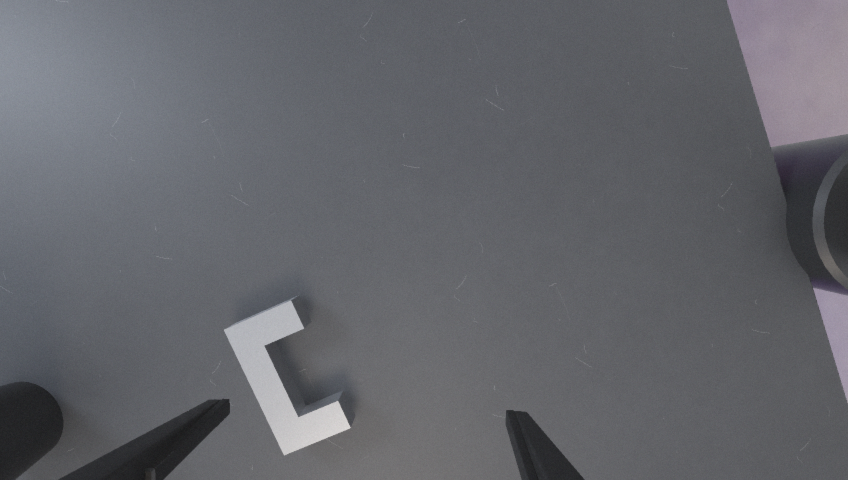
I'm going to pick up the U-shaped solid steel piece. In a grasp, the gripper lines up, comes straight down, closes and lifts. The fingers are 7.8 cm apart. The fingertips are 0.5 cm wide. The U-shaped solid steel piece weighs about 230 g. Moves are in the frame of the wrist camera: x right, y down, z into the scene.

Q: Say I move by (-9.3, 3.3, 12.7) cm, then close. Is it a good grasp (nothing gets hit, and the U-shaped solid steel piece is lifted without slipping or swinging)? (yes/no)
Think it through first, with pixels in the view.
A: Open fingertips: (166, 379) and (300, 384)
Their height above the table: 0.6 cm
Way in: clear.
The fingers overlap it by 0.8 cm from their tips.
Width at the pads: 1.7 cm
Once gripped, the pads press on it about 10° from head-on.
Weight: about 230 g
Center of mass: (285, 377), 0.8 cm horizontally from the middle of where it's gripped
The pads can hold that.
Answer: yes

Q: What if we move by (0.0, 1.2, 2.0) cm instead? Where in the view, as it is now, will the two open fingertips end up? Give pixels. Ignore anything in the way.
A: (257, 419) and (493, 429)

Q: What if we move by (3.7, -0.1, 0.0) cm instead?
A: (361, 401) and (639, 412)

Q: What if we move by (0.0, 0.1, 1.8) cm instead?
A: (254, 389) and (495, 398)

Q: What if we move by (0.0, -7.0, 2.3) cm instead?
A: (260, 173) and (492, 177)
